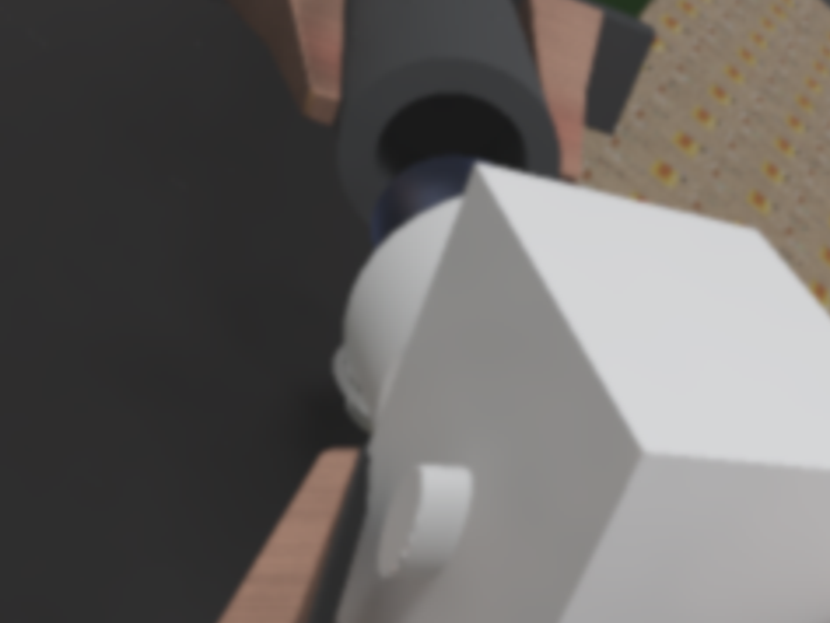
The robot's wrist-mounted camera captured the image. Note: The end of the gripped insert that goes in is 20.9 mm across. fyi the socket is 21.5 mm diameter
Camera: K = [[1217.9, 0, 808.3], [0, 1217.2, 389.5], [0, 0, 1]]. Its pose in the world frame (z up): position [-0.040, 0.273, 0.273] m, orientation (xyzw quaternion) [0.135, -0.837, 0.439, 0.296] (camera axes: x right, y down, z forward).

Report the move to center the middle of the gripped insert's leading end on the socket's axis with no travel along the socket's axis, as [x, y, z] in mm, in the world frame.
[-0.2, -0.5, 3.2]

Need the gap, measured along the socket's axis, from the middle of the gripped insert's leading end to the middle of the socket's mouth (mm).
13.2 mm

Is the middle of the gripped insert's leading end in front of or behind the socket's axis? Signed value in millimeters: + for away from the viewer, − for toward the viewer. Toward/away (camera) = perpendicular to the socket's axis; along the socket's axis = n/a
2.5

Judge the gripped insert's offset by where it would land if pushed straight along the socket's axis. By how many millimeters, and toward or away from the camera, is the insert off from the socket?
2.5 mm away from the camera.

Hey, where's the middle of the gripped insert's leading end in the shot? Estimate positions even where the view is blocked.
[447, 220]

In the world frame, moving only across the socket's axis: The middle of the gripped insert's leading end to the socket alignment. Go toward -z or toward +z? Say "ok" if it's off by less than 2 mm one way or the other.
+z

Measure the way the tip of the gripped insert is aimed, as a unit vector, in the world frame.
[0.39, -0.90, -0.19]

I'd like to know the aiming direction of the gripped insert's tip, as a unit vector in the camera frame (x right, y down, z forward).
[-0.45, -0.59, 0.67]

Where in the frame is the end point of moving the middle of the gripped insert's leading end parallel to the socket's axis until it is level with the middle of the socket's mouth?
[440, 179]

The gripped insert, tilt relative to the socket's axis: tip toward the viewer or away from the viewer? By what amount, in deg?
Toward, 4°

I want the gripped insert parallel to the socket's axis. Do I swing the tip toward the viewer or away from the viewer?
Away

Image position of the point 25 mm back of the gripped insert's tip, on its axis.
[498, 320]

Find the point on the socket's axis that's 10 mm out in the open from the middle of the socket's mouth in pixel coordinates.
[458, 192]

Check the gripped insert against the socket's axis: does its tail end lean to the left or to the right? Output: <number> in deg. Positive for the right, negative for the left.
10

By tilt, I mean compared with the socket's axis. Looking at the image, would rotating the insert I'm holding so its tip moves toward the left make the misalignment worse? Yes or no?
Yes

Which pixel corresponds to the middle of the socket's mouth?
[453, 162]
